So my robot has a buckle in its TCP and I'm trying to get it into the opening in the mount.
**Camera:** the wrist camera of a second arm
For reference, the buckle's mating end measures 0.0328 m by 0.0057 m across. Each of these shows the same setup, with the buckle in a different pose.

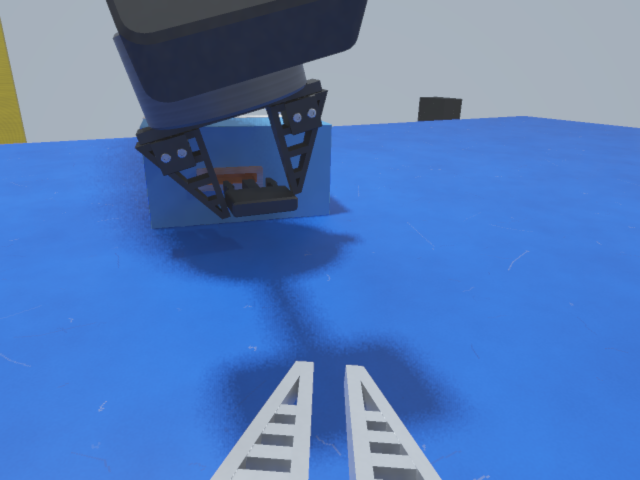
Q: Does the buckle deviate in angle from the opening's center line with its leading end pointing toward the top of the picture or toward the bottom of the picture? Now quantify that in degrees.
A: up, 7°

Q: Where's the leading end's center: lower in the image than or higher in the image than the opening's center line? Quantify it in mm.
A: higher, 1 mm

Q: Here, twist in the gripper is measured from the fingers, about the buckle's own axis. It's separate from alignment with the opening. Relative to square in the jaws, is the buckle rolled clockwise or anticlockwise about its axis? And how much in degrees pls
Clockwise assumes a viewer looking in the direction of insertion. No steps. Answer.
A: clockwise, 17°
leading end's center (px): (247, 183)

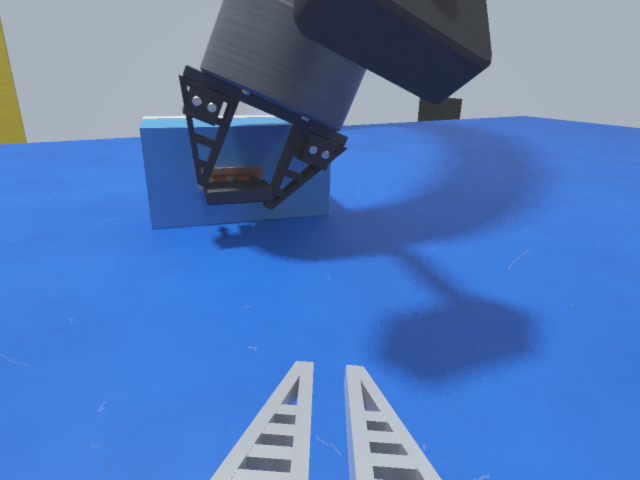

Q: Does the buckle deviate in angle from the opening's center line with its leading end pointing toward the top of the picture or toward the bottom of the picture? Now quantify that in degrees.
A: 0°

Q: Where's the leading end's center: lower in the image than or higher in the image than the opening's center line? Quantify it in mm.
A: 0 mm

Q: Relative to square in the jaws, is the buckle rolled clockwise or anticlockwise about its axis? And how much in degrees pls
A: anticlockwise, 23°
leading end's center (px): (231, 180)

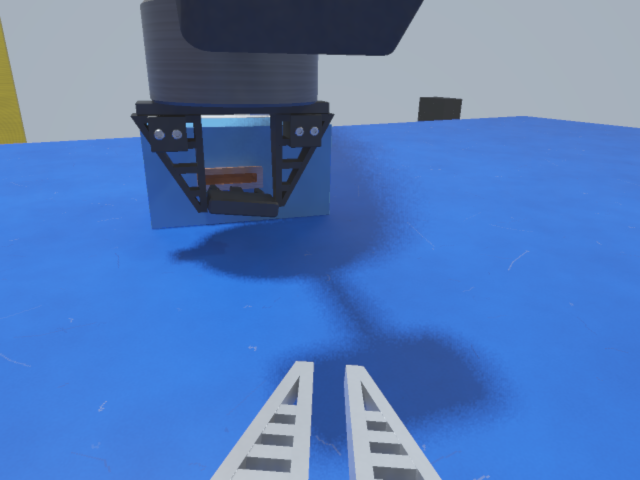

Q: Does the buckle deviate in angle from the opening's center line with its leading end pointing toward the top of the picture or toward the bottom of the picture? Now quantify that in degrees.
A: 0°

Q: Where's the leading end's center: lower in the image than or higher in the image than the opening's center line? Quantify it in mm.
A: lower, 3 mm

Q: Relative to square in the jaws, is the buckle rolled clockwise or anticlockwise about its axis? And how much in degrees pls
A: clockwise, 8°
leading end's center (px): (234, 190)

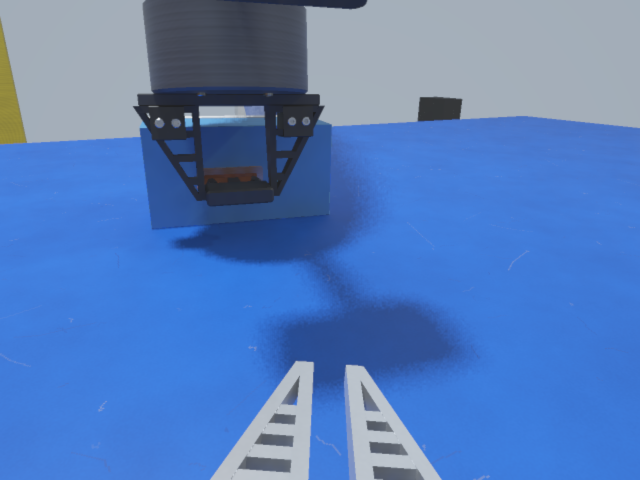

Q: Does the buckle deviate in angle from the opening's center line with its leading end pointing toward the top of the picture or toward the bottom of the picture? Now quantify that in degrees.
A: 0°

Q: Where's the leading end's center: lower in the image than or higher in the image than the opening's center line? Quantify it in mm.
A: 0 mm

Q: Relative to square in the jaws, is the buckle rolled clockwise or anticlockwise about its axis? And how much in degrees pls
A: 0°
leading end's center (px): (232, 181)

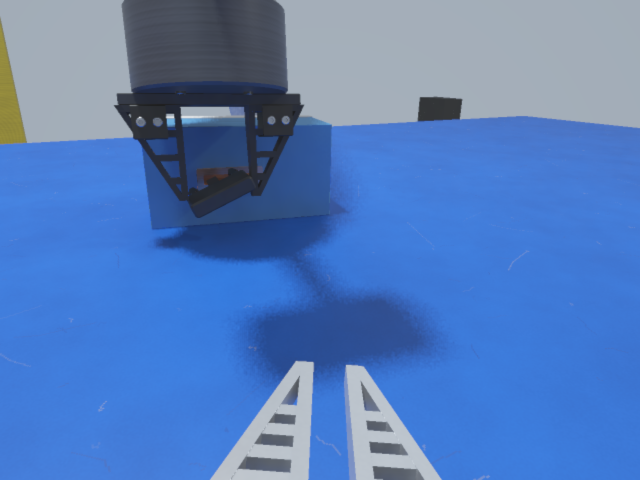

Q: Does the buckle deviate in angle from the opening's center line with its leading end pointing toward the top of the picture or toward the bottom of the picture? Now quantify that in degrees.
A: 0°

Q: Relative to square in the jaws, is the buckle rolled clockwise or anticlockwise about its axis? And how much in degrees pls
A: anticlockwise, 23°
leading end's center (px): (212, 182)

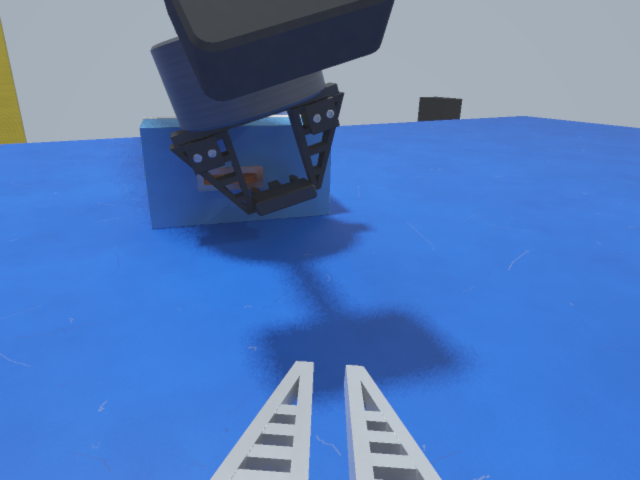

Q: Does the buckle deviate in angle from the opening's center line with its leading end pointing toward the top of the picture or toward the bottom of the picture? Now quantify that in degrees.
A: 0°

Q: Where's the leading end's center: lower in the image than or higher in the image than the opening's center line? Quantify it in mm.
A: lower, 5 mm

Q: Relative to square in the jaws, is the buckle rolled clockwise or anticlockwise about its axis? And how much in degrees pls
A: clockwise, 2°
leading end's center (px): (273, 185)
